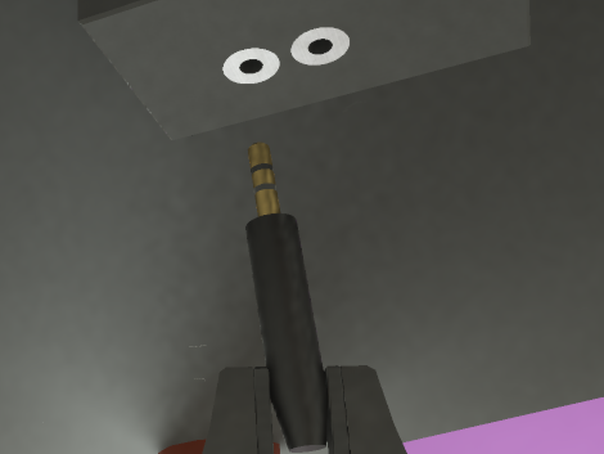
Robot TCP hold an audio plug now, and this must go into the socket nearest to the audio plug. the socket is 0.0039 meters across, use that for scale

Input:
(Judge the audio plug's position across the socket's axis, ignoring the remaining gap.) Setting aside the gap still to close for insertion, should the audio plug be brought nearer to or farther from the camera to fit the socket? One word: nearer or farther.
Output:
nearer
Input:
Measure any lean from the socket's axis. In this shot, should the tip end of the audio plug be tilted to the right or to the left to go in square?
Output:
It should be tilted to the right.
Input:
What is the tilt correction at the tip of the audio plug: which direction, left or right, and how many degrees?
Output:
Right, 3°
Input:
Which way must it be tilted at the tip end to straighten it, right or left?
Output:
right
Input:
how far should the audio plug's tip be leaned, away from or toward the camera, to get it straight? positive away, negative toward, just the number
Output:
+2°
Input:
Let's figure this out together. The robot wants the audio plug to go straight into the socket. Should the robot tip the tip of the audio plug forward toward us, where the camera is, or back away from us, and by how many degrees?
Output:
Back away from us, 2 degrees.
